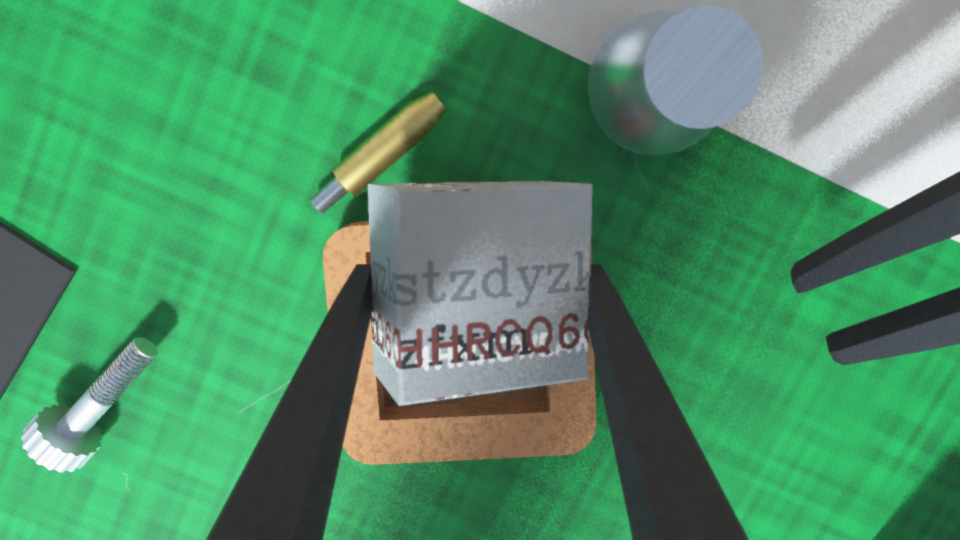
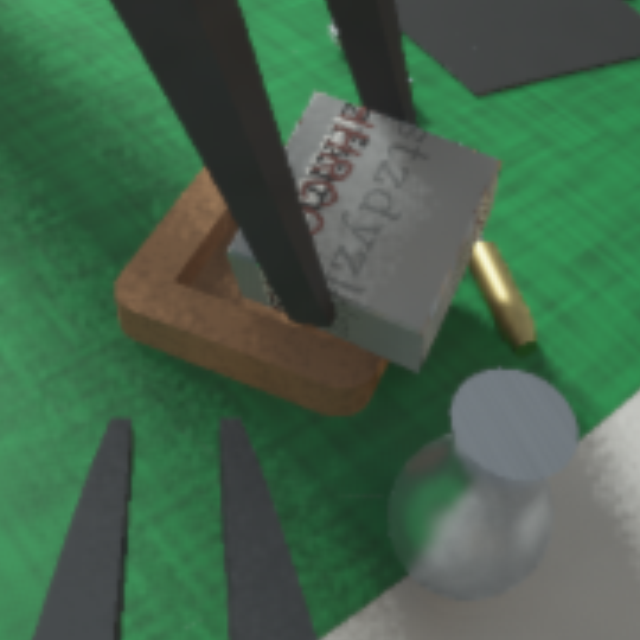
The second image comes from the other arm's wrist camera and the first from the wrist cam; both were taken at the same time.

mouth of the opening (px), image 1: [459, 333]
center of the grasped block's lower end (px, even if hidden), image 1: [459, 273]
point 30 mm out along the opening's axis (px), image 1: [455, 369]
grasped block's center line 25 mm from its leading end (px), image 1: [497, 290]
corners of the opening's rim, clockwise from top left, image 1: [365, 252], [544, 242], [550, 412], [379, 420]
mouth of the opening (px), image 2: [299, 251]
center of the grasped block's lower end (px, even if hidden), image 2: [369, 253]
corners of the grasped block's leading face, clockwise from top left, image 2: [324, 151], [486, 214], [416, 369], [247, 295]
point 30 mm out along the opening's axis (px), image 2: [307, 161]
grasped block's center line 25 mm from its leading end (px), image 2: [367, 206]
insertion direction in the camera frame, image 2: [0.04, 0.56, 0.83]
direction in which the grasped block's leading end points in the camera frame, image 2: [0.21, 0.25, 0.95]
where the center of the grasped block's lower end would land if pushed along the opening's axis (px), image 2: [364, 278]
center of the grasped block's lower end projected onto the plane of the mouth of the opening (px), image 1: [460, 267]

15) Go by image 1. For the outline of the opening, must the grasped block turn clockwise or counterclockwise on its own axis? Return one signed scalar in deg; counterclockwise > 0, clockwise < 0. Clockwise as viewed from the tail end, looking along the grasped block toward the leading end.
3

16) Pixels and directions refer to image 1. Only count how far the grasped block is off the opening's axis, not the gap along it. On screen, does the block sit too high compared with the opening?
Yes

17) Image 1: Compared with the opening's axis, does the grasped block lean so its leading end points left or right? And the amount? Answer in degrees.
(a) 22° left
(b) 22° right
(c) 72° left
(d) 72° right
a

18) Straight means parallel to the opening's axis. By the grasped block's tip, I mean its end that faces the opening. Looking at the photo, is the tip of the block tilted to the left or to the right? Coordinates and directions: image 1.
To the left.

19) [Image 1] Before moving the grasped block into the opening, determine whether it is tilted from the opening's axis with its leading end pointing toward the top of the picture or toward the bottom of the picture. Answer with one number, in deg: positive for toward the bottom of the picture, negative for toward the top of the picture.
1
